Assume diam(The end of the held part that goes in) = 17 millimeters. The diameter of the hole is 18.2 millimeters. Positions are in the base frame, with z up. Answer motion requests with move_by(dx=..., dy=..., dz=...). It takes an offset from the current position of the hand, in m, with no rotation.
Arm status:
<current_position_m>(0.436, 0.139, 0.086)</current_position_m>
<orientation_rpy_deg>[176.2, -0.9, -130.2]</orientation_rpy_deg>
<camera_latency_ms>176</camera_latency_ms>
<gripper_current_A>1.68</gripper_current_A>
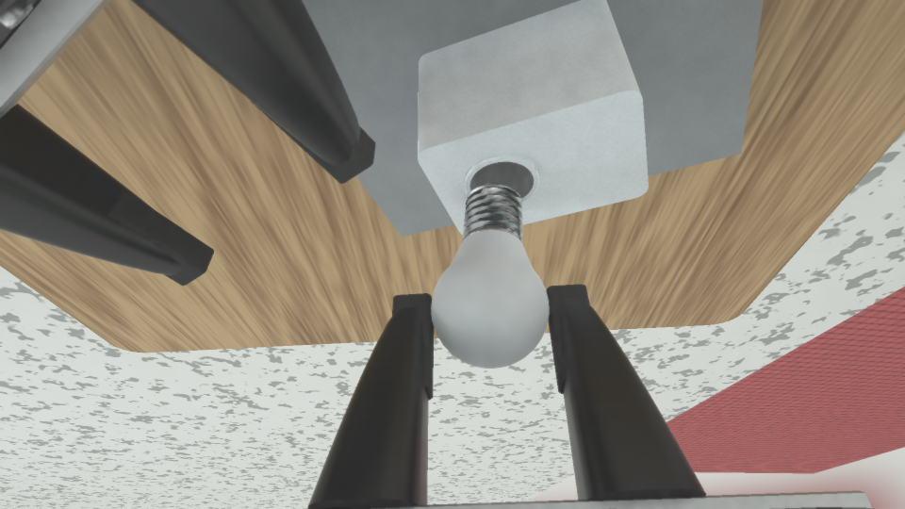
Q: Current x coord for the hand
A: 0.436

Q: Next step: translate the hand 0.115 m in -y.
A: move_by(dx=0.000, dy=-0.115, dz=0.000)

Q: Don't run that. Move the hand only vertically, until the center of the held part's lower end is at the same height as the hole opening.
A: move_by(dx=0.000, dy=0.000, dz=-0.001)

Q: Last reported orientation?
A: [176.2, -0.9, -130.2]
